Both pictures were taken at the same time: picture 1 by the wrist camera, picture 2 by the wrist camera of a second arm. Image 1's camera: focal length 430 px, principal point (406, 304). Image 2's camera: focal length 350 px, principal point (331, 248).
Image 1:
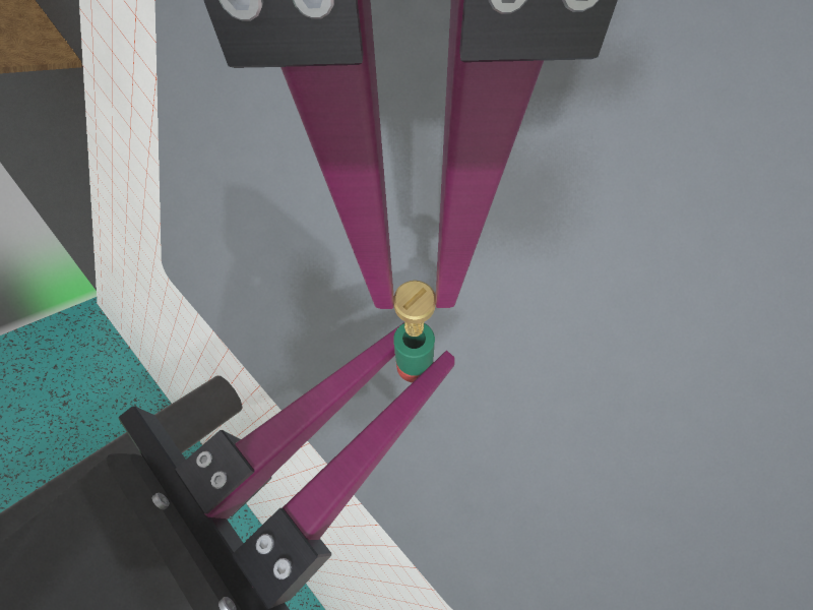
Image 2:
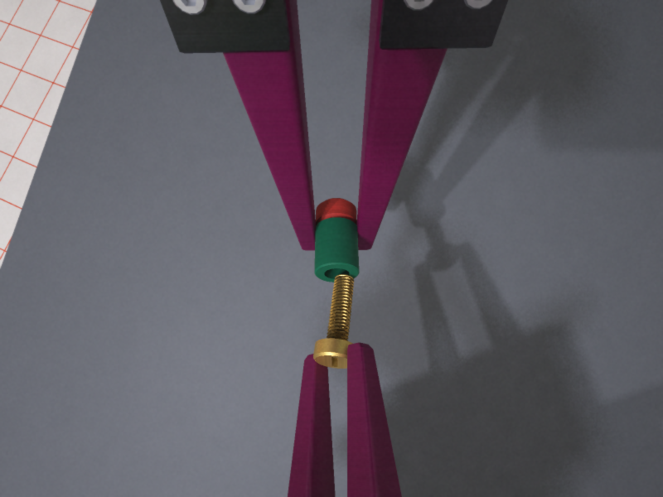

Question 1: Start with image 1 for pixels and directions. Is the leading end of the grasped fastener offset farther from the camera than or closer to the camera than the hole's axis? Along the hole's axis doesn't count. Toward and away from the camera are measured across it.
farther
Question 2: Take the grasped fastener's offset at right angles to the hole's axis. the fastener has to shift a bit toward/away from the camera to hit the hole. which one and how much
toward, 3.3 mm
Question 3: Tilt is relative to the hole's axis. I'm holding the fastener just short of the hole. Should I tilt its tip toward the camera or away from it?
Toward the camera.
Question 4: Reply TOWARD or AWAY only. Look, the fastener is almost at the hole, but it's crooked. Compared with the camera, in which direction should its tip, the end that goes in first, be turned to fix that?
TOWARD
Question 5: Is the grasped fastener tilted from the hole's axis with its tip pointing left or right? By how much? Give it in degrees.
left, 1 degree
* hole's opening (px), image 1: (414, 338)
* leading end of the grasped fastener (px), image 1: (414, 328)
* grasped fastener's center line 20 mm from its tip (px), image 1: (414, 305)
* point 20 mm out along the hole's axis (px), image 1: (413, 306)
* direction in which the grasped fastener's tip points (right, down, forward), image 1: [0.01, 0.37, 0.93]
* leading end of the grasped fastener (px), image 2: (344, 278)
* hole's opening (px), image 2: (336, 273)
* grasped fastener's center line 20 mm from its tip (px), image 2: (336, 344)
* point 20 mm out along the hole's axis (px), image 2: (337, 342)
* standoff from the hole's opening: 0.6 mm
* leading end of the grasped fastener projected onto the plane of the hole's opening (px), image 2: (344, 277)
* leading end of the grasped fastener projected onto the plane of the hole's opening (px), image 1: (414, 329)
